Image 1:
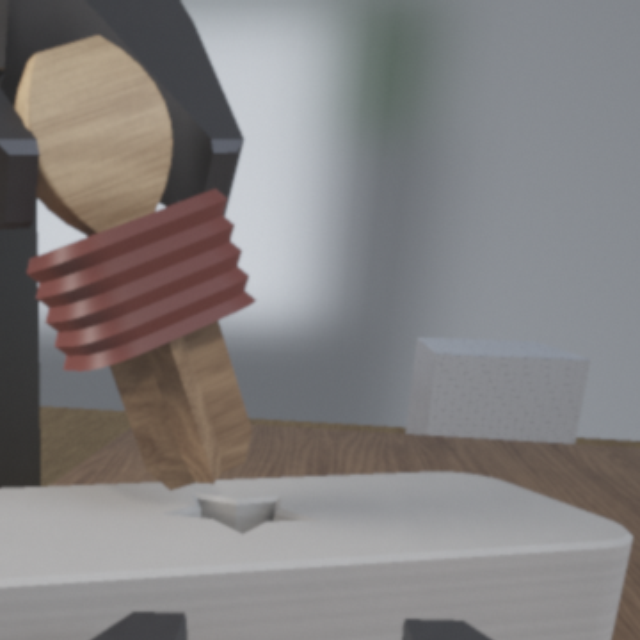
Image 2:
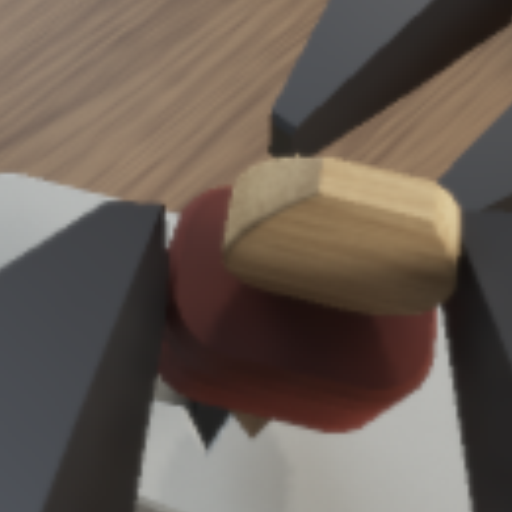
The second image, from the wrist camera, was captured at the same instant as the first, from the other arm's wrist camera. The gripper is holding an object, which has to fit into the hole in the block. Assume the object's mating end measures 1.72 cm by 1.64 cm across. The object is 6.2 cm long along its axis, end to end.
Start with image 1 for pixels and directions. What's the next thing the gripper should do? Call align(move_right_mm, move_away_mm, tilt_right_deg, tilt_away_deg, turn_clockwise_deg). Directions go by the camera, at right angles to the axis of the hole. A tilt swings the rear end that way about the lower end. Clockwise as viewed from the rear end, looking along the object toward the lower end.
align(5.6, 0.1, 20, 6, 11)
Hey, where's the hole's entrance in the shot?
(238, 510)
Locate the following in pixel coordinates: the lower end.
(204, 473)
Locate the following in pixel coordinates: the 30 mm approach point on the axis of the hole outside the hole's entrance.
(250, 315)
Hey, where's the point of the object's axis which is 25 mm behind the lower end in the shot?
(153, 320)
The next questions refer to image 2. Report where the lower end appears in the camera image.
(234, 379)
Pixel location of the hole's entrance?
(210, 373)
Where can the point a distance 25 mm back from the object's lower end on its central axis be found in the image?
(275, 324)
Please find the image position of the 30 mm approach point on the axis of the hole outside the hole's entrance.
(172, 271)
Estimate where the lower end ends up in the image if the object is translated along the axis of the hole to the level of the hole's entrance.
(239, 396)
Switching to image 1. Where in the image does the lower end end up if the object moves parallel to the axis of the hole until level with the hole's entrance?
(203, 508)
